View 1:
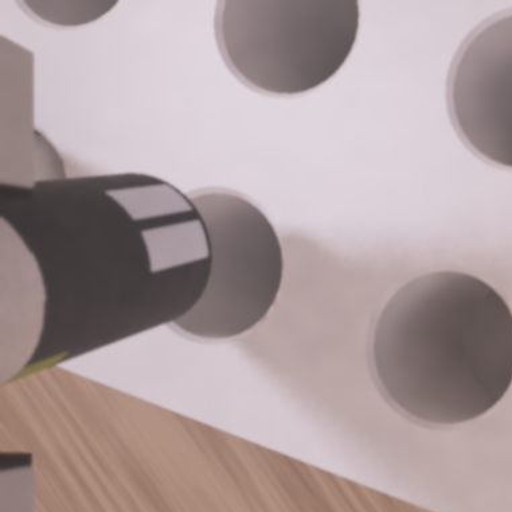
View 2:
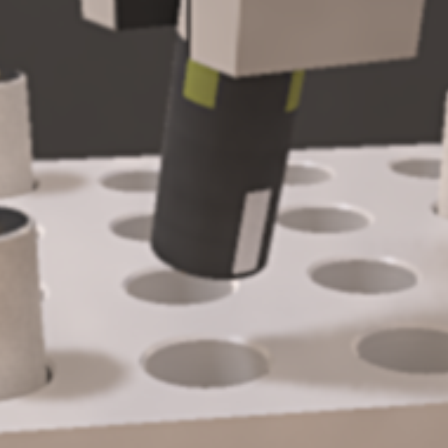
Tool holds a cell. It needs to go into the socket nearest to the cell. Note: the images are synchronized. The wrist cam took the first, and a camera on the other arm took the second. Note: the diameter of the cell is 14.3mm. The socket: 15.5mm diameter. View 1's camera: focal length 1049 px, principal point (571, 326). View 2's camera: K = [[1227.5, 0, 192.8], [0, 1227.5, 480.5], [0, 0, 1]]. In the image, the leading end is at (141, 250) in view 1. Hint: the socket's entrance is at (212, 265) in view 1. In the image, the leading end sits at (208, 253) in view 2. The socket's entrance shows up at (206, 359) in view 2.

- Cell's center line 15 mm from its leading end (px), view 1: (41, 273)
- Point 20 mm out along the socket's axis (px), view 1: (89, 252)
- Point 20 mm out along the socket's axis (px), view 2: (206, 201)
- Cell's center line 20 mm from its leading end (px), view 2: (236, 89)
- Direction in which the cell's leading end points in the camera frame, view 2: [-0.14, 0.78, 0.61]
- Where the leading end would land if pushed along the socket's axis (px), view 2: (208, 356)
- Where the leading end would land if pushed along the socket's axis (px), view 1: (217, 259)

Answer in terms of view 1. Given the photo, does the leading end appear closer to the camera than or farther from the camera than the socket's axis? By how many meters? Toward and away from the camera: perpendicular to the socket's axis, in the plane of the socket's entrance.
Closer, 0.001 m

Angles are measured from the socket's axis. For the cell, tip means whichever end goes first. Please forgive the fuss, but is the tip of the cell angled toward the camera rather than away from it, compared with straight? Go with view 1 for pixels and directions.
No

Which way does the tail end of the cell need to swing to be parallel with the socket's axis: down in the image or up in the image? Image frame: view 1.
Up

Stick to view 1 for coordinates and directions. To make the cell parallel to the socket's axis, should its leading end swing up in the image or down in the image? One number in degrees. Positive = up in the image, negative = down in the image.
-11
